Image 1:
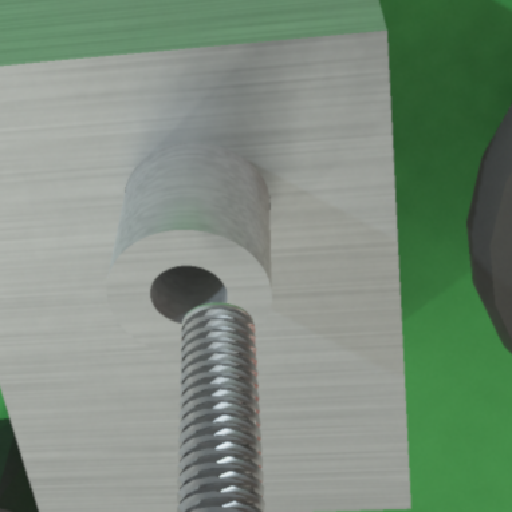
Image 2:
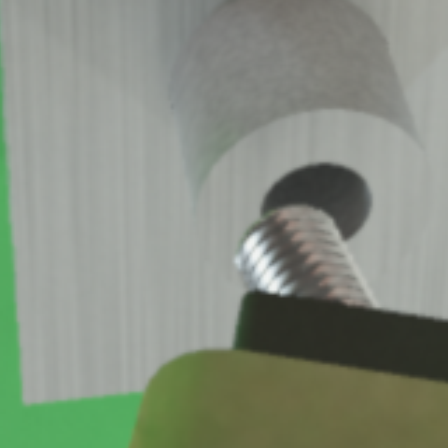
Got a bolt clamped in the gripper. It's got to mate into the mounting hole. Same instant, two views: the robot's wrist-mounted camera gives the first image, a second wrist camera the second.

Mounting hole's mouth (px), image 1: (188, 295)
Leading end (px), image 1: (218, 324)
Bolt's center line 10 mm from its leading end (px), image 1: (220, 468)
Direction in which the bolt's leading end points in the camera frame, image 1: [0.02, -0.58, 0.82]
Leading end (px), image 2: (284, 246)
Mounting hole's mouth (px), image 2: (316, 208)
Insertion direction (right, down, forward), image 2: [-0.24, -0.52, 0.82]
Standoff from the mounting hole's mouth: 5.8 mm
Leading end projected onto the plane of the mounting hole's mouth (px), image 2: (265, 169)
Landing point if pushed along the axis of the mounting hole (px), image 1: (220, 265)
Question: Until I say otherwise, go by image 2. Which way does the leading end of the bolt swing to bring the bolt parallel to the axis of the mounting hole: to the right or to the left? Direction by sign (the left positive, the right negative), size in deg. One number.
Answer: -9
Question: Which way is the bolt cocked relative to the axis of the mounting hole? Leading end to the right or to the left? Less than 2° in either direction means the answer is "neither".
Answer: Left
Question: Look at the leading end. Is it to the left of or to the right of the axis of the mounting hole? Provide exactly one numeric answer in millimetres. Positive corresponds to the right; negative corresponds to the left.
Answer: -1.9
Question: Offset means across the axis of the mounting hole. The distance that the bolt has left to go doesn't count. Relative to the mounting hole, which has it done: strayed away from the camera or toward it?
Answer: toward
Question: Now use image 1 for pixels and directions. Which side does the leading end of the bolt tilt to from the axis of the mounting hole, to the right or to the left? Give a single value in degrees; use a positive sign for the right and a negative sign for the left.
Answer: -3
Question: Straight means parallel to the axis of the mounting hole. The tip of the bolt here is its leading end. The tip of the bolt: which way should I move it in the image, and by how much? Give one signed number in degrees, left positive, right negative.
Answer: -3°
